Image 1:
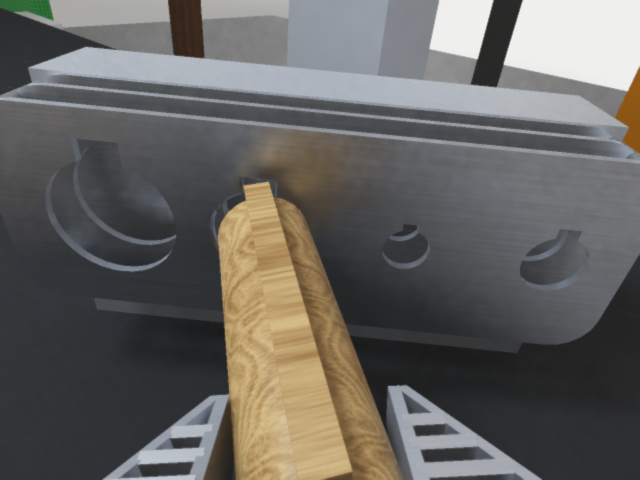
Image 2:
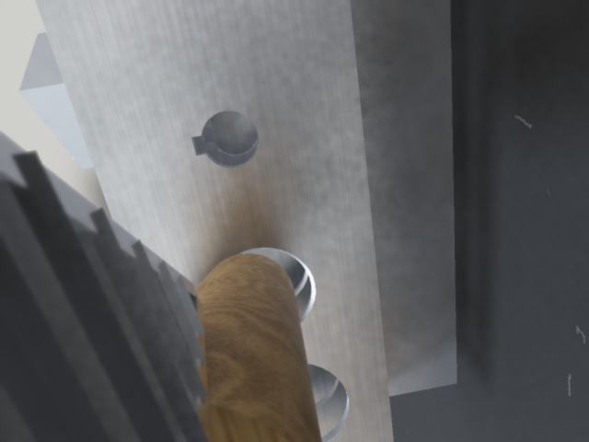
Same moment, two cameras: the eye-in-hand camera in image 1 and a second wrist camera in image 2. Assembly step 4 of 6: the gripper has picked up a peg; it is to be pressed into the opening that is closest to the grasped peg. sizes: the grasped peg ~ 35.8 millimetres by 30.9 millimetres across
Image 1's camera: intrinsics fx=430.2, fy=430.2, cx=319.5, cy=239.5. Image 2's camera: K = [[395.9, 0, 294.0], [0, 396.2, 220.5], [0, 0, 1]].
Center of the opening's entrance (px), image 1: (258, 235)
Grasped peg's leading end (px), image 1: (263, 235)
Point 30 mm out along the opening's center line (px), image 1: (240, 288)
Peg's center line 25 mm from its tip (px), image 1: (274, 282)
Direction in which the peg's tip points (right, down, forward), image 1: [-0.23, -0.57, 0.79]
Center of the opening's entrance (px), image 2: (264, 294)
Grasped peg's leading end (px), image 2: (248, 299)
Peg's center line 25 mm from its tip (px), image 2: (241, 324)
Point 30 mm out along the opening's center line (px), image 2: (265, 351)
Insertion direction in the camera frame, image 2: [-0.09, -0.35, 0.93]
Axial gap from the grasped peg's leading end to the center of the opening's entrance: 6.9 mm
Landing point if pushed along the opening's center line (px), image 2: (248, 289)
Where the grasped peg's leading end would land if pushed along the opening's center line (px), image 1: (267, 225)
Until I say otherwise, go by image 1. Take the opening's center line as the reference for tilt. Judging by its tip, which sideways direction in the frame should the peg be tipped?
Right
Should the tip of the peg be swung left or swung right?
It should be swung right.
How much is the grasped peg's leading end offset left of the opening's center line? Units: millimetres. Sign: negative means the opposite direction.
-1.9
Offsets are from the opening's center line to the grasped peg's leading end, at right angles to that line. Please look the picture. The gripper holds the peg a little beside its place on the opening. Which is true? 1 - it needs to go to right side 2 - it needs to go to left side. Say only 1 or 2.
2
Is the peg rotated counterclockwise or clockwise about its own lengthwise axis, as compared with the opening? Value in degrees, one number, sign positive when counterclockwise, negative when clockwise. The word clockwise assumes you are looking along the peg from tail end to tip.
7
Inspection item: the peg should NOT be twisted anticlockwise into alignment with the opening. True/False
True
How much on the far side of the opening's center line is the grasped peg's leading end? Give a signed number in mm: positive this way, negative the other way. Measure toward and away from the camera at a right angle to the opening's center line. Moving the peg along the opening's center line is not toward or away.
-5.4
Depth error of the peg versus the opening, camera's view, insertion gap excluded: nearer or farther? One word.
nearer
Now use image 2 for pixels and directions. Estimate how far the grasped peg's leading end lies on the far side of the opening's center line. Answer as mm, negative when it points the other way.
-2.2
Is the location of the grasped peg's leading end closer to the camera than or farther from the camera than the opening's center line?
Closer
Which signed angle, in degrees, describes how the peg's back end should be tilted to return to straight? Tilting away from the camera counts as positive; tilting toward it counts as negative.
+17°
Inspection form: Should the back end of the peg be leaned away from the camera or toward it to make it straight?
The back end should be leaned 17° away from the camera.
